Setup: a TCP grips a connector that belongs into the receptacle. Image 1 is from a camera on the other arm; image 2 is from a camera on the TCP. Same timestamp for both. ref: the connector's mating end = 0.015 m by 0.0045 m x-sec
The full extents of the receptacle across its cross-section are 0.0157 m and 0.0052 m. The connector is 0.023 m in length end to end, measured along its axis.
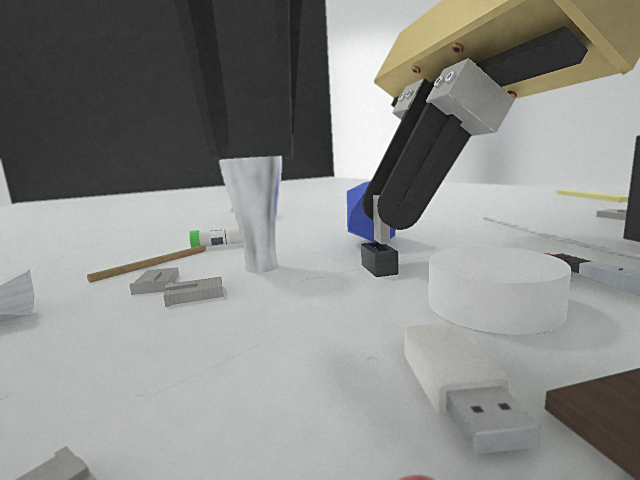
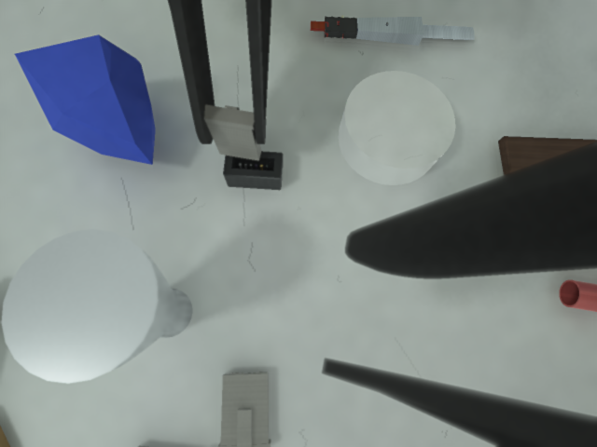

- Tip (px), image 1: (381, 241)
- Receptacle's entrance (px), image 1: (378, 246)
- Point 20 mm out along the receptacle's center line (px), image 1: (377, 205)
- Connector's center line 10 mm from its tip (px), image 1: (381, 221)
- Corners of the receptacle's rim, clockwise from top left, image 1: (367, 244), (377, 242), (390, 250), (379, 251)
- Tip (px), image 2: (240, 152)
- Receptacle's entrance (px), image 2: (253, 163)
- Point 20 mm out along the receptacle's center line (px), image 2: (248, 135)
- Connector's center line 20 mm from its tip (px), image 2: (230, 120)
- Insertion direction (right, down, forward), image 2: [-0.04, 0.28, 0.96]
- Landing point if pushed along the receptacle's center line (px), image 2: (241, 153)
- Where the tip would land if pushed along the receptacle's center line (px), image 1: (381, 244)
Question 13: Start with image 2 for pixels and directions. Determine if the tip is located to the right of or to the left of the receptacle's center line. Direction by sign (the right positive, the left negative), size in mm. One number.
-4
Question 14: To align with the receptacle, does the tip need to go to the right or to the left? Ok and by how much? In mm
Right, 4 mm
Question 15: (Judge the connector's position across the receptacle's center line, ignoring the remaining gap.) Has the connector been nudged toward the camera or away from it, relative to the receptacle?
Away from it
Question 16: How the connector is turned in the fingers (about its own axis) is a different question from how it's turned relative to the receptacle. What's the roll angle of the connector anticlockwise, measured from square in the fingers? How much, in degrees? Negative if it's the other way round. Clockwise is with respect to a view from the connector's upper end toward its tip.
-12
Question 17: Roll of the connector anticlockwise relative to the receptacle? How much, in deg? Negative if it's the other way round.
-8
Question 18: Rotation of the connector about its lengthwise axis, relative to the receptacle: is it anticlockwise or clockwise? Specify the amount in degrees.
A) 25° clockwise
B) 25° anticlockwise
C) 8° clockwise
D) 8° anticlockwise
C
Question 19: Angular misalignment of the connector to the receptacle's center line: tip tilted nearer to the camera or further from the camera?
Nearer
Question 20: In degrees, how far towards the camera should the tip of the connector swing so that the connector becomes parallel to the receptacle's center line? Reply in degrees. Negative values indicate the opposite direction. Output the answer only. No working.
-3
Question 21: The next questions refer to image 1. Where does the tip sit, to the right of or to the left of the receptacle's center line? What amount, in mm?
Right, 2 mm
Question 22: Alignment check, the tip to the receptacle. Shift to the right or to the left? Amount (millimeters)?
Left, 2 mm
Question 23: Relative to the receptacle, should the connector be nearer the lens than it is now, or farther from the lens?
Nearer
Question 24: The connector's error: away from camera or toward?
Away from the camera.
